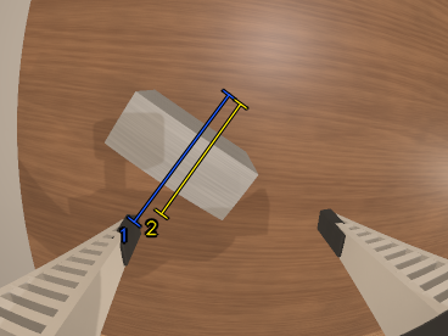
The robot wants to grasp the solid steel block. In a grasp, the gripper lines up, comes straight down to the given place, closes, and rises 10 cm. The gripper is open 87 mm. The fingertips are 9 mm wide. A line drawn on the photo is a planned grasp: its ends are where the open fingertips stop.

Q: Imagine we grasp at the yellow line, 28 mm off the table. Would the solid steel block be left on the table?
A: No.
